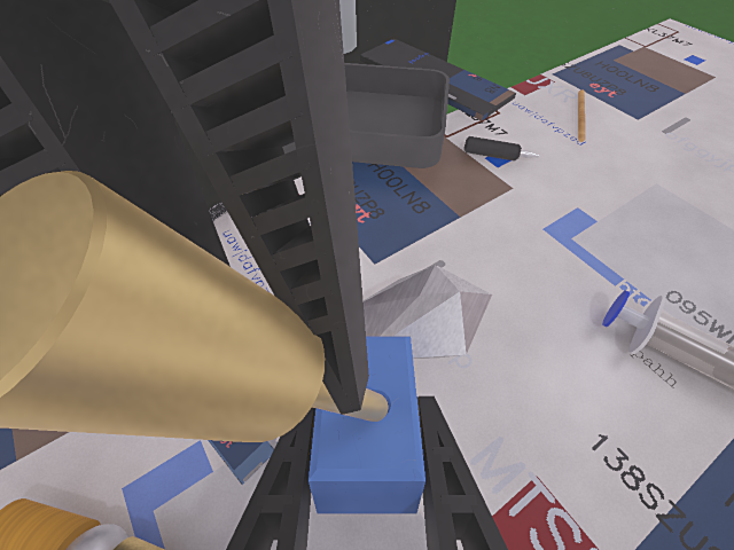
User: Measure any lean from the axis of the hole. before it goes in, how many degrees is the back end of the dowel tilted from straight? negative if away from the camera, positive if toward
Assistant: +23.1°
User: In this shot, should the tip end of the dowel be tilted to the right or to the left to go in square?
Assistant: It should be tilted to the left.
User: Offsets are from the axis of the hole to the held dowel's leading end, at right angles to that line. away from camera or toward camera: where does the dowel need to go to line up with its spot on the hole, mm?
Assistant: away from camera, 1.8 mm
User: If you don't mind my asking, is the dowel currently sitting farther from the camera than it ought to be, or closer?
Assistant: closer
